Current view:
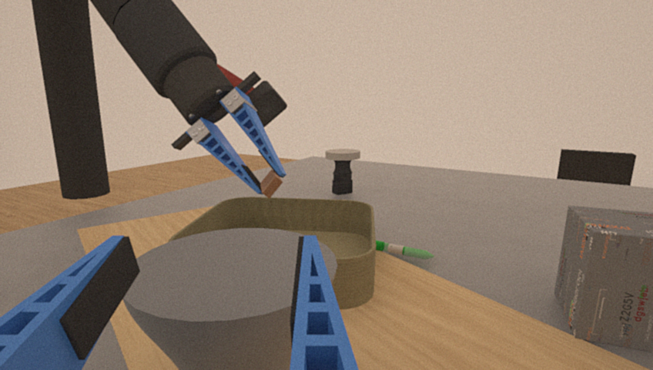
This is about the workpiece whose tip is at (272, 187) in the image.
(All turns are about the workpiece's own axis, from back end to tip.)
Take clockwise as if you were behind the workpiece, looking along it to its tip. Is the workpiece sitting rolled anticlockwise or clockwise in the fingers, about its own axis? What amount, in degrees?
clockwise, 9.4°
